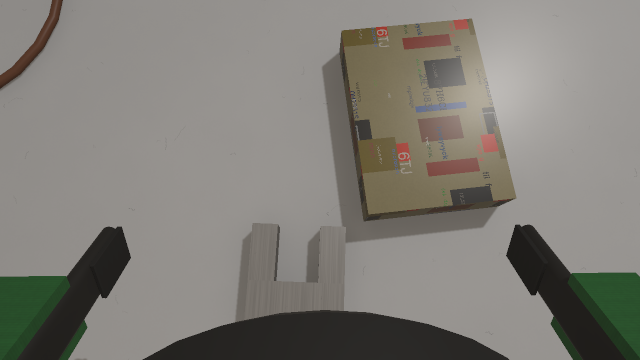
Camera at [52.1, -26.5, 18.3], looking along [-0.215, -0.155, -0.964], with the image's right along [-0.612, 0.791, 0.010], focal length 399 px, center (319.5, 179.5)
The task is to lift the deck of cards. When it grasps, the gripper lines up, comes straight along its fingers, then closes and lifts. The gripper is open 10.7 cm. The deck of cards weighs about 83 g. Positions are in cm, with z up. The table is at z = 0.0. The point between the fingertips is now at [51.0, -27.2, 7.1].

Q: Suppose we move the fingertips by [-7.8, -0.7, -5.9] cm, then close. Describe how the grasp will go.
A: It's held firmly, and lifts cleanly.

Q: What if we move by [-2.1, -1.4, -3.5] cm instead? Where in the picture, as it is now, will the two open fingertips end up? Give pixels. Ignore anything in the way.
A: [183, 186] and [464, 185]

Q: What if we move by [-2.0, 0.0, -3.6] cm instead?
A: [208, 210] and [491, 208]
